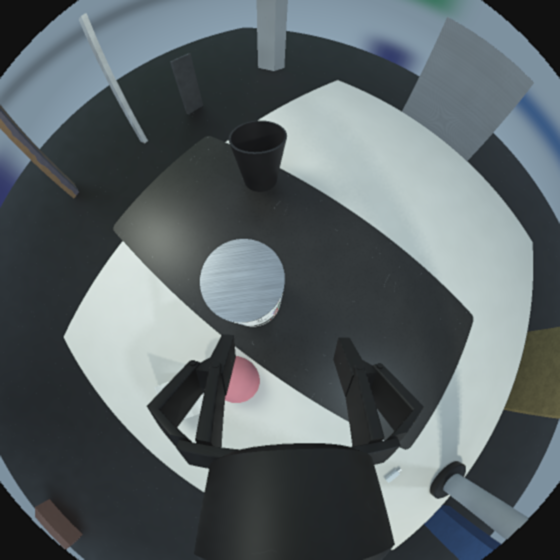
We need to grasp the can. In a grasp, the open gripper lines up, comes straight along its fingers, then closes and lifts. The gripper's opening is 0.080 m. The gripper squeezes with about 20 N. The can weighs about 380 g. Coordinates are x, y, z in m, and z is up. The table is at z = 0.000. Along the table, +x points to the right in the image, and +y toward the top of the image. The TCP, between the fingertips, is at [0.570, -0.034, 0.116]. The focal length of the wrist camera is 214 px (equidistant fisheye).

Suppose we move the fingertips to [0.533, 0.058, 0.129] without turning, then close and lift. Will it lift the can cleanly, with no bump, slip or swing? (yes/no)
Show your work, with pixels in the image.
Open fingertips: [194, 232] and [289, 234]
Their height above the table: 0.129 m
Way in: clear.
Between the pads: nothing. They close 0.015 m short of it.
Answer: no
